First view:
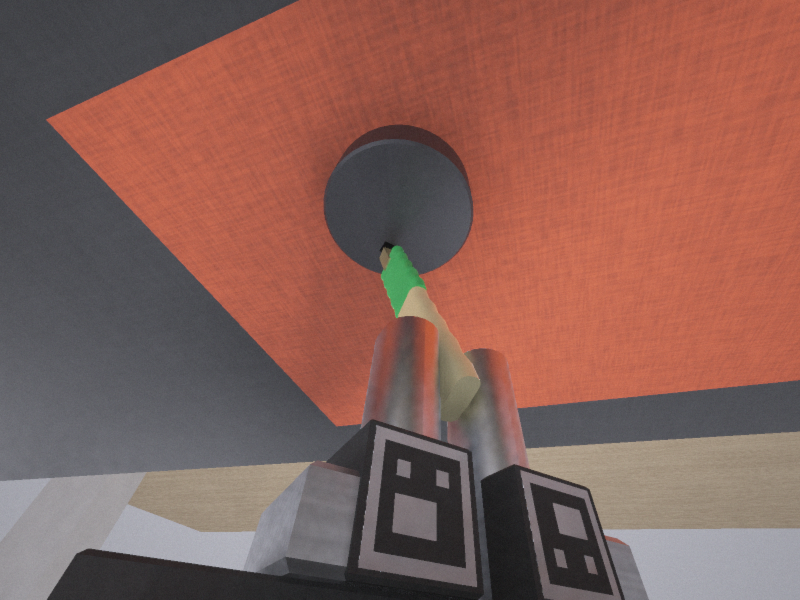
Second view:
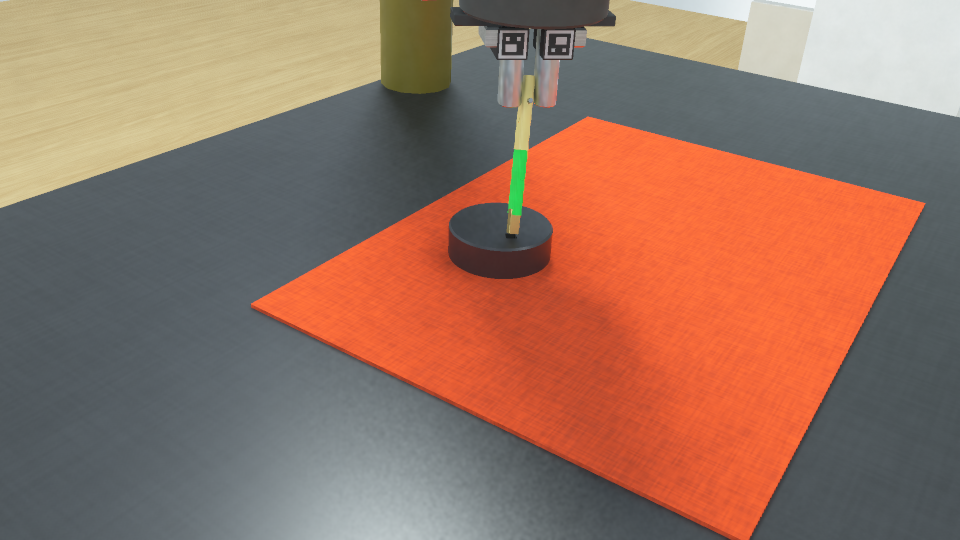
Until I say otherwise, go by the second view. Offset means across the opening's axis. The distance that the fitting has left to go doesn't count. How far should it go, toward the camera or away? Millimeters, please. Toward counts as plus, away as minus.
-1 mm
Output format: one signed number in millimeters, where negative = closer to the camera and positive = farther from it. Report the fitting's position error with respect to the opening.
-1
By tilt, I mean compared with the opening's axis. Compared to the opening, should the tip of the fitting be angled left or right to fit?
Right.
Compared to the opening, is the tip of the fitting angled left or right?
Left.
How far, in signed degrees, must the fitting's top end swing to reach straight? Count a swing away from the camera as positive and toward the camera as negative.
-22°
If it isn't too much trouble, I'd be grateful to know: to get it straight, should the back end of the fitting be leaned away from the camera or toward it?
Toward
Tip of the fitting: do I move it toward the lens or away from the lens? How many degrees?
Away from the lens, 22°
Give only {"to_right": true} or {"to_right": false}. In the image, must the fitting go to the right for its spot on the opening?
{"to_right": false}
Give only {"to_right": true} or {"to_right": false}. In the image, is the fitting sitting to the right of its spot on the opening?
{"to_right": true}
